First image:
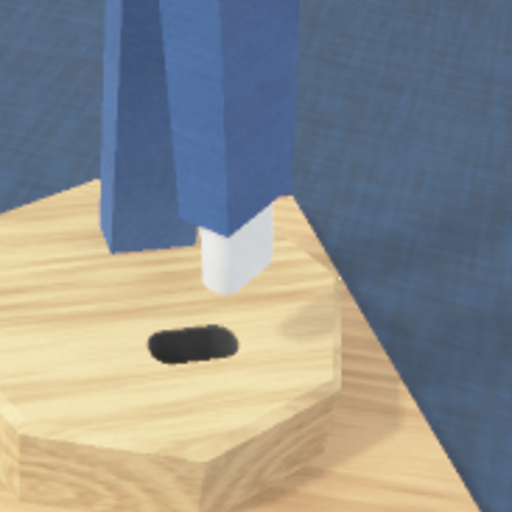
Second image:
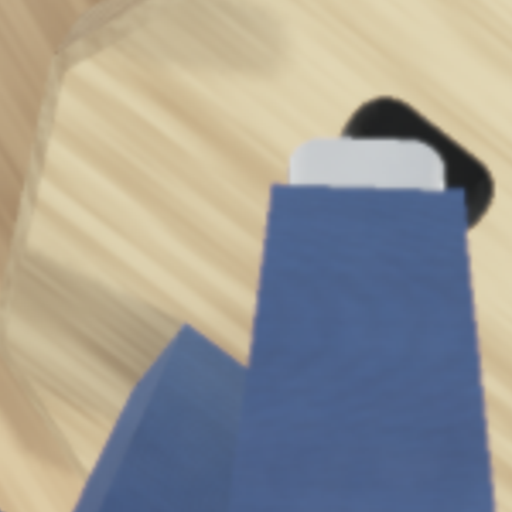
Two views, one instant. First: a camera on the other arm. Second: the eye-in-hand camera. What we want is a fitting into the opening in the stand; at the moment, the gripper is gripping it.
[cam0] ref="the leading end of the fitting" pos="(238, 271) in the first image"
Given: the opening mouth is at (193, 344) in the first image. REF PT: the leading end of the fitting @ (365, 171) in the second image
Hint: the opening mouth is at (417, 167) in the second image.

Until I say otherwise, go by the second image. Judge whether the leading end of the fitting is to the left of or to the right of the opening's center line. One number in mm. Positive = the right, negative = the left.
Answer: -3

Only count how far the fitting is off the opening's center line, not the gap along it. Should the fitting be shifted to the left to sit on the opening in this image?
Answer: No

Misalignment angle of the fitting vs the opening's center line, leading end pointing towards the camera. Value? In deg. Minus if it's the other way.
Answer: +6

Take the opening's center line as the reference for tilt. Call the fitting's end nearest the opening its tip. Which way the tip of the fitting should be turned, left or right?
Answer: It should be turned to the right.

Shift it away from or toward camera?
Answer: Away

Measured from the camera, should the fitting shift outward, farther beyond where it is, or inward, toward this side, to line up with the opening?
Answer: Outward

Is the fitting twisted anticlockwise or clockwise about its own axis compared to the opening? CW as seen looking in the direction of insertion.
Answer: Anticlockwise

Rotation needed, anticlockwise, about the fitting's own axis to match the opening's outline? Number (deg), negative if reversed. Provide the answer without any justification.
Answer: -35

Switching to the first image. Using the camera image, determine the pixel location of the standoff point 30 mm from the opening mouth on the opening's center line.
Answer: (222, 141)

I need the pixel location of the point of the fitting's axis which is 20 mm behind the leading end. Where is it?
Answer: (234, 124)

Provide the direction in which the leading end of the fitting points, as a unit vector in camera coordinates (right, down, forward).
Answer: [0.07, 0.73, 0.68]

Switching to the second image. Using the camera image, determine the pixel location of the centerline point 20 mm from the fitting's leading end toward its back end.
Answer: (363, 308)

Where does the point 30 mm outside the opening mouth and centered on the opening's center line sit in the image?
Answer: (385, 308)

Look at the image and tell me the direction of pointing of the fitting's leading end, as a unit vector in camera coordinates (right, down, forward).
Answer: [0.03, -0.59, 0.81]

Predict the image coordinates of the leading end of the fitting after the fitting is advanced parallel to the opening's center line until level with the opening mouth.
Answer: (379, 121)

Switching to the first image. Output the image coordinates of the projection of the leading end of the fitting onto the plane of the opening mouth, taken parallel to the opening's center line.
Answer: (225, 345)
